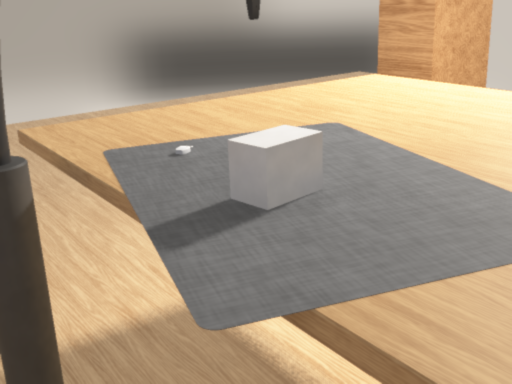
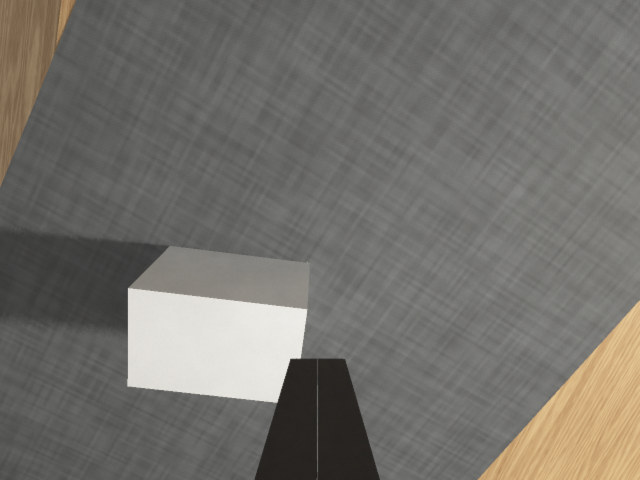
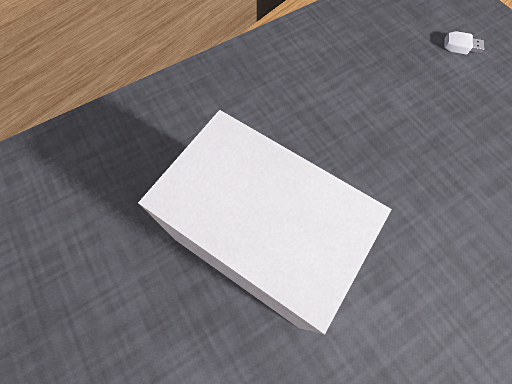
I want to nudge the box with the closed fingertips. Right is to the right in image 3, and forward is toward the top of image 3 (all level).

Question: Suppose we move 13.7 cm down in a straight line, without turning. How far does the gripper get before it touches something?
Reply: All the way
